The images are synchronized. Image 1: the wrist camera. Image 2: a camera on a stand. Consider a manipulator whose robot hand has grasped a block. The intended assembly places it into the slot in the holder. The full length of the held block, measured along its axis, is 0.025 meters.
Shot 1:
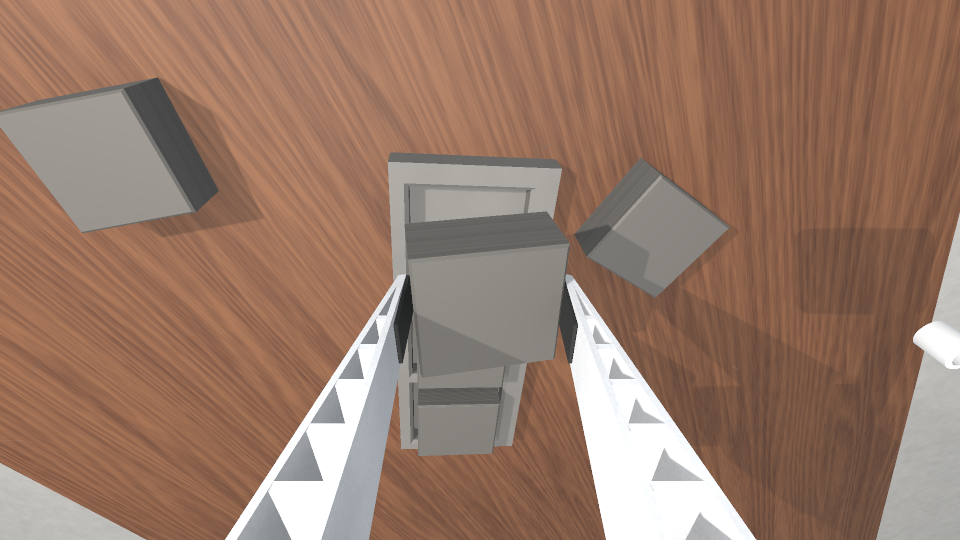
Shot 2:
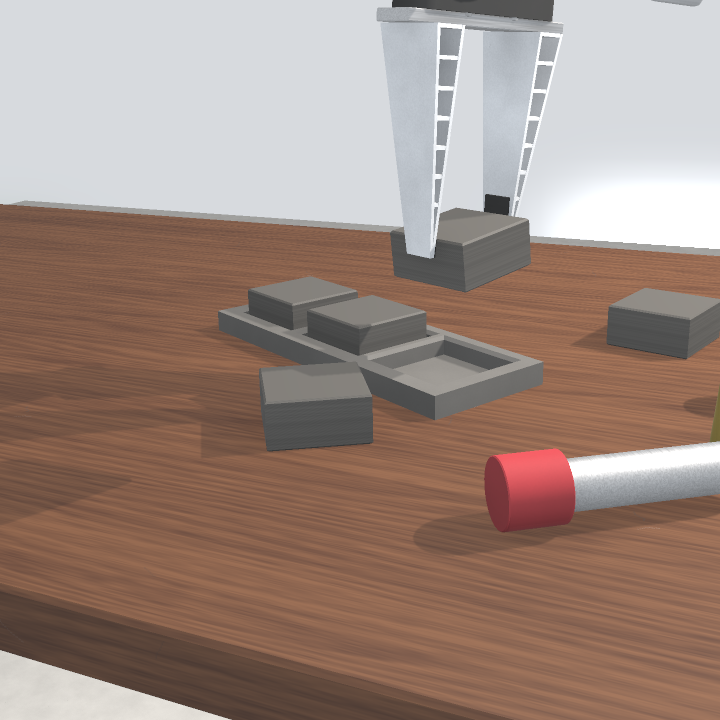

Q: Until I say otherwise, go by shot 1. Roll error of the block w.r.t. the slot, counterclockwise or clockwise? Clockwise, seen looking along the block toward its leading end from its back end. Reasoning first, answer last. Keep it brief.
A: Across its leading end, its midline runs from (413, 282) to (537, 268)
Matched to the slot, that would run from (413, 278) to (537, 272)
So it's rolled about 4° counterclockwise
Answer: Counterclockwise
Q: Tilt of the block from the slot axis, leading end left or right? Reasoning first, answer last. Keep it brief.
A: Leading end at (477, 275)
20 mm back along its center line: (487, 307)
If it were straight, that would be at (481, 308)
The difference has a component of 6.2 px right
At about 2.92 px/mm, that's 6.2 / 2.92 = 2.1 mm
Its back end leans asin(2.1 / 20) = 6° that way, so its leading end points left
Answer: Left
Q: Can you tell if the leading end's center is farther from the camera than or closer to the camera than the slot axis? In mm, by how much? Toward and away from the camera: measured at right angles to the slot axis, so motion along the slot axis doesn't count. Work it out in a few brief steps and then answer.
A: Shot 1: leading end at (477, 275), slot at (467, 243)
Shot 2: leading end at (462, 271), slot at (441, 358)
Let g be the gap along the axis, d the offset away from shot 1's camera, and s the offset to the right in shot 1
s ≈ 2.4 mm
In shot 1 it looks 12.5 mm out along the axis: 0.5 g + 0.87 d - 0.01 s = 12.5
In shot 2 it looks 45.6 mm out along the axis: 0.95 g + 0.2 d - 0.25 s = 45.6
Solving: g = 51.9 mm, d = -15.4 mm
Answer: Closer, 15.4 mm
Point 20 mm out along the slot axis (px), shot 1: (470, 265)
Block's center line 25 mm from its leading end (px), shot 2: (459, 224)
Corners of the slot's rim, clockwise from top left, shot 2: (367, 357), (444, 336), (516, 360), (437, 384)
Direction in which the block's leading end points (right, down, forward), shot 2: [0.10, 0.92, 0.38]
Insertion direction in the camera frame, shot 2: [0.02, 0.95, 0.32]
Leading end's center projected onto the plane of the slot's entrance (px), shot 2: (461, 365)
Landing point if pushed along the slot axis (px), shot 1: (468, 215)
